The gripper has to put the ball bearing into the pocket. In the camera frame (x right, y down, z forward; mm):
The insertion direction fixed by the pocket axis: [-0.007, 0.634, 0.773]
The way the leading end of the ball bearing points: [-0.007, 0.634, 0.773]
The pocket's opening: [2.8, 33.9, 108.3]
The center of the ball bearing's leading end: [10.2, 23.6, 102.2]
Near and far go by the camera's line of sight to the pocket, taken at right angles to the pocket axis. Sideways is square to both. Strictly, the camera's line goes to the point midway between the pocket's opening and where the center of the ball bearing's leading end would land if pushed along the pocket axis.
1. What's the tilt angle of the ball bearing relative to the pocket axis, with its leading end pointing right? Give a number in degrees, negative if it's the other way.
0
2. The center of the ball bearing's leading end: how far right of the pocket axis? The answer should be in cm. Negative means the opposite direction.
0.7
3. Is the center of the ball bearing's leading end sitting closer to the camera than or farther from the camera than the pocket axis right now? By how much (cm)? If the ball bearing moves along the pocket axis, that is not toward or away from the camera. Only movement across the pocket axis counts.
farther, 0.5 cm
